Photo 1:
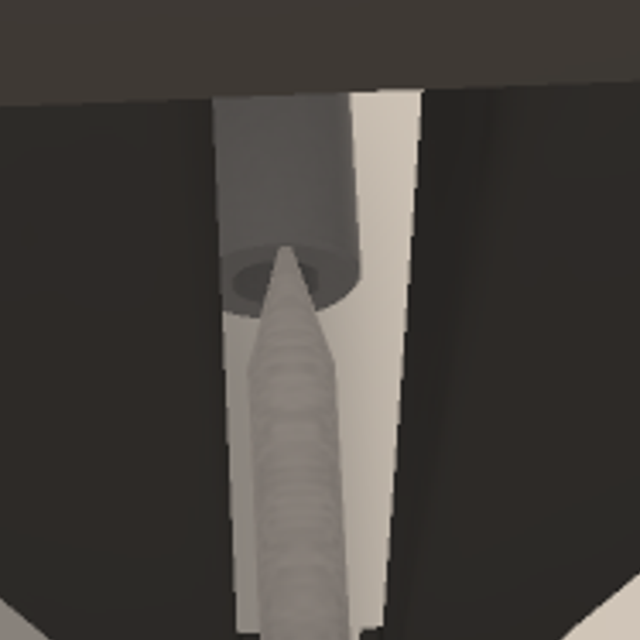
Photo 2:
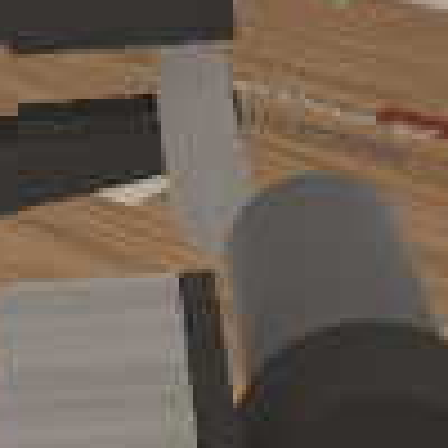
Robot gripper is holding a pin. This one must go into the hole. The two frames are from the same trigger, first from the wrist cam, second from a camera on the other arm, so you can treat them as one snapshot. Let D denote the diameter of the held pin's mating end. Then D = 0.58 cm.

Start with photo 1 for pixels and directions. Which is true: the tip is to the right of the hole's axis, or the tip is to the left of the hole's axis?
Right
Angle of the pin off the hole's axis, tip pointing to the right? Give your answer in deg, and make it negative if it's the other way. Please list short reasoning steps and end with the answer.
Tip at (285, 248)
20 mm back along its center line: (299, 528)
If it were straight, that would be at (300, 528)
The difference has a component of 1.0 px to the left
At about 15.56 px/mm, that's 1.0 / 15.56 = 0.1 mm
Its tail end leans asin(0.1 / 20) = 0° that way
Answer: 0
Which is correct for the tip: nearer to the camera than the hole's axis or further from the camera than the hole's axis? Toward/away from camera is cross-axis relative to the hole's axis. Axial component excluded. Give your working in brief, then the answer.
Photo 1: tip at (285, 248), hole at (276, 282)
Photo 2: tip at (223, 263), hole at (315, 253)
Let g be the gap along the axis, d the offset away from photo 1's camera, and s the offset to the right in photo 1
s ≈ 0.7 mm
In photo 1 it looks -2.2 mm out along the axis: 0.89 g + 0.46 d = -2.2
In photo 2 it looks -5.9 mm across the axis (right is positive): 0.98 d - 0.22 s = -5.9
Solving: g = 0.6 mm, d = -5.9 mm
Answer: Nearer
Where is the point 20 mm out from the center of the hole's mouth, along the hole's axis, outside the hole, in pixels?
(290, 554)
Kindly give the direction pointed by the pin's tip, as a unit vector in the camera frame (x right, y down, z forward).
[-0.05, -0.95, 0.30]
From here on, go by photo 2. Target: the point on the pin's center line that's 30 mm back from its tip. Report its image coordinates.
(192, 88)
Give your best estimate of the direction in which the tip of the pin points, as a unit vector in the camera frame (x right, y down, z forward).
[0.01, 0.27, -0.96]
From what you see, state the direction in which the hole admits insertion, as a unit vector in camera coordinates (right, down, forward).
[0.00, 0.27, -0.96]
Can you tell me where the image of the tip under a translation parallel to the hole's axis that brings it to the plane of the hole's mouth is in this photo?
(223, 267)
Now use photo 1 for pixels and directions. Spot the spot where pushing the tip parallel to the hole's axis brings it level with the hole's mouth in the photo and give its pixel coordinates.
(284, 240)
